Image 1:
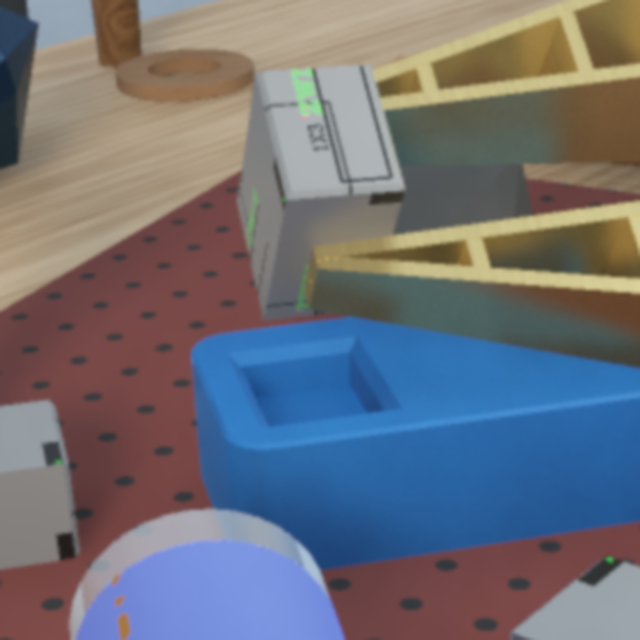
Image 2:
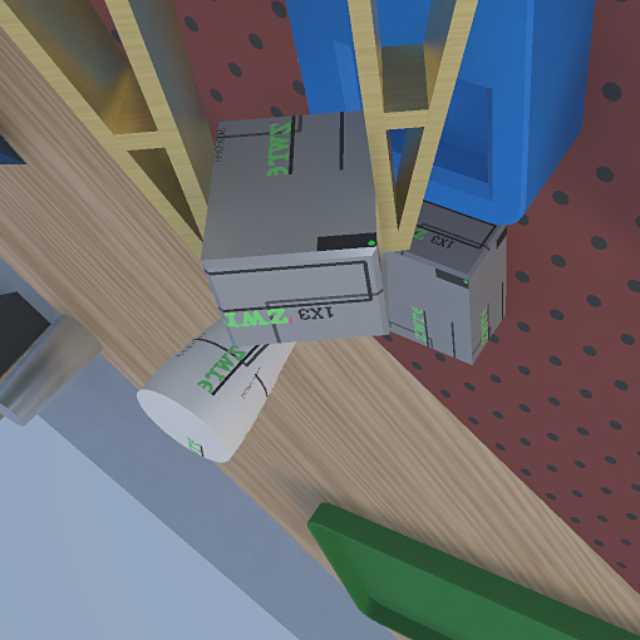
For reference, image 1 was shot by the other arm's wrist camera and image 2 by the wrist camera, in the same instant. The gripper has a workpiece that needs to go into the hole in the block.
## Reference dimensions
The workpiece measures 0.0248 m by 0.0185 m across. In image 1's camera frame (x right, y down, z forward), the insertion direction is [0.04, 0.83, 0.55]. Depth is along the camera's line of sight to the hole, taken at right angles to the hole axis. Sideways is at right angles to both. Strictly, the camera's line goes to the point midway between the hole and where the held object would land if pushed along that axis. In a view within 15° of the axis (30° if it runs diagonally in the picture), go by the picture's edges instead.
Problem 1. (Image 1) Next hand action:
Swing the workpiece's back end 9° to the left and 32° away from the viewer, pivoting on its leading end. Shift the workpiece 0.8 mm to the right and 11.3 mm toward the viewer. Then slide it straight in.
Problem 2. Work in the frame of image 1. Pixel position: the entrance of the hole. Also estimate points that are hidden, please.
(311, 379)
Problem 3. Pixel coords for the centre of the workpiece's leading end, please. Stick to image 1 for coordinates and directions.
(302, 257)
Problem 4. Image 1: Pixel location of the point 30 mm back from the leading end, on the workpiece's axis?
(327, 139)
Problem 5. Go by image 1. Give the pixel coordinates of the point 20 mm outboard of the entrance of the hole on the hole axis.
(307, 269)
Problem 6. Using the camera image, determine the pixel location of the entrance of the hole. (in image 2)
(415, 124)
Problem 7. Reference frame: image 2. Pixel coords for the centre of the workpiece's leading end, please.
(306, 160)
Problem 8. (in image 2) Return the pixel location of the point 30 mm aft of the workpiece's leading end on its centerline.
(300, 289)
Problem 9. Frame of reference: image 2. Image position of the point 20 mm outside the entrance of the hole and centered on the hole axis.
(355, 196)
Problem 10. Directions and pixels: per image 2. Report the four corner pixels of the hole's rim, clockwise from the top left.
(344, 53), (481, 95), (482, 190), (360, 148)
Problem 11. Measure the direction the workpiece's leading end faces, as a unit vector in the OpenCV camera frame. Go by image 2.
[-0.05, -0.83, 0.55]
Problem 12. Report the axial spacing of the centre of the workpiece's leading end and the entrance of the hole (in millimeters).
17.6 mm
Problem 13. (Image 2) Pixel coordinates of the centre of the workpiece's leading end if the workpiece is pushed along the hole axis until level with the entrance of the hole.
(361, 98)
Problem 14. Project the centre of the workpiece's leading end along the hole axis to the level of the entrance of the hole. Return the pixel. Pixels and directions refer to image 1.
(306, 352)
